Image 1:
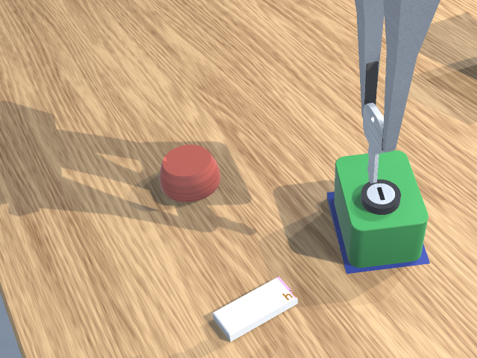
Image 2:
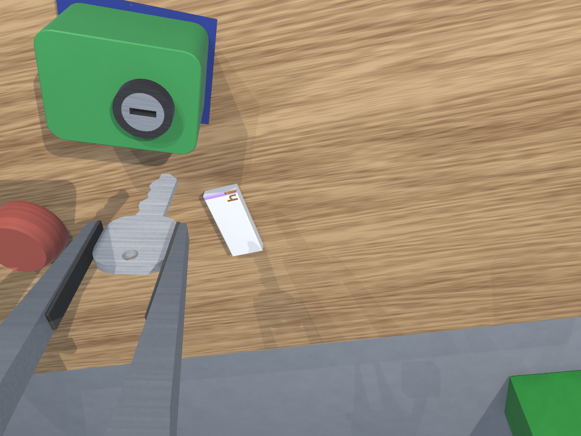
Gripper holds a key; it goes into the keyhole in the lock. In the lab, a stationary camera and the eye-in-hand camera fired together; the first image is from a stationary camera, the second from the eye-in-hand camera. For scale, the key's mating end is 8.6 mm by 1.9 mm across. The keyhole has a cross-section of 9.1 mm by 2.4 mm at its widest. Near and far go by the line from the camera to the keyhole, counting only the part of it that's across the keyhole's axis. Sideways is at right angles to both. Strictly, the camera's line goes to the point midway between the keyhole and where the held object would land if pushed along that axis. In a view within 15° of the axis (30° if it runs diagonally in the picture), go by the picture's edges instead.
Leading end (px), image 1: [371, 181]
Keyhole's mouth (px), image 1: [380, 193]
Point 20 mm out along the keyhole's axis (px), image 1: [383, 167]
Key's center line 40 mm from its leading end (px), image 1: [375, 116]
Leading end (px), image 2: [166, 176]
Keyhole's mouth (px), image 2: [142, 112]
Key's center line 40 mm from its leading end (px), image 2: [130, 261]
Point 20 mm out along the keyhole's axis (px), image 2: [131, 141]
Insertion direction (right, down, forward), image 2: [-0.07, -0.63, 0.77]
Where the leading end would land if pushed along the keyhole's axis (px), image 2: [175, 139]
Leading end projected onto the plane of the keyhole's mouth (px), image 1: [368, 212]

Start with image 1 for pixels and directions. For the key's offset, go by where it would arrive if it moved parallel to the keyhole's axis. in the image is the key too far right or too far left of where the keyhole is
too far left

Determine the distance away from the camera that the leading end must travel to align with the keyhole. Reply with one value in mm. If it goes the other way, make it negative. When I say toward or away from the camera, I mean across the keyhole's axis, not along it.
13.7

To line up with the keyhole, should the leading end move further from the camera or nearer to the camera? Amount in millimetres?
Further, 13.7 mm

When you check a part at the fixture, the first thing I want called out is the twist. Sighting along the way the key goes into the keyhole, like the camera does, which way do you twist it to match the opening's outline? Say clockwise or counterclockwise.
clockwise

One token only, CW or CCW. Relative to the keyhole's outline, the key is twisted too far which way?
CCW

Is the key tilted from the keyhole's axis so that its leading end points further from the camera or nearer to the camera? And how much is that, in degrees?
Nearer, 4.4°

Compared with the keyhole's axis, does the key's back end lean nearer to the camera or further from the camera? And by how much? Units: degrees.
Further, 4.4°

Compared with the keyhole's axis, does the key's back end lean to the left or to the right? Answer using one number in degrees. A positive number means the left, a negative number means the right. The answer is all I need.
1.1
